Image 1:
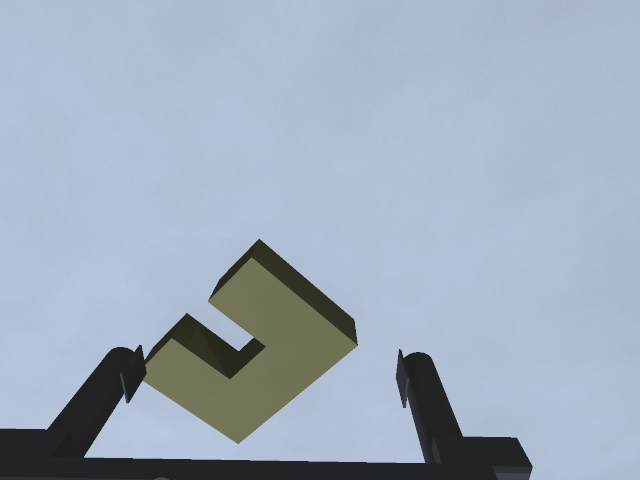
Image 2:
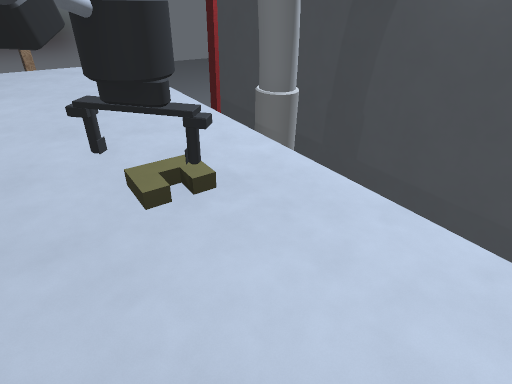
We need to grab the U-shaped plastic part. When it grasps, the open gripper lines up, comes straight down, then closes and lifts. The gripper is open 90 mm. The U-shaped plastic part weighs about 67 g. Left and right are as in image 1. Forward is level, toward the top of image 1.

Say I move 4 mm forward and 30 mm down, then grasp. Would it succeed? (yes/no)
yes

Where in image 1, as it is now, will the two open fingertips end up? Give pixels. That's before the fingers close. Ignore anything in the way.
[172, 304] and [385, 307]

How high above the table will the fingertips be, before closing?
12 mm

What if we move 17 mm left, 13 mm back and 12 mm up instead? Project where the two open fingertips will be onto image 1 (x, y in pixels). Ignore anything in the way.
[86, 413] and [351, 417]

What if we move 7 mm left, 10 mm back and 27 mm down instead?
[159, 337] and [368, 341]

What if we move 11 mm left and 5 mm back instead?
[115, 369] and [364, 373]

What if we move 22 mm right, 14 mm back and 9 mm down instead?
[217, 373] and [447, 377]

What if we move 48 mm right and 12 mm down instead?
[282, 338] and [515, 342]
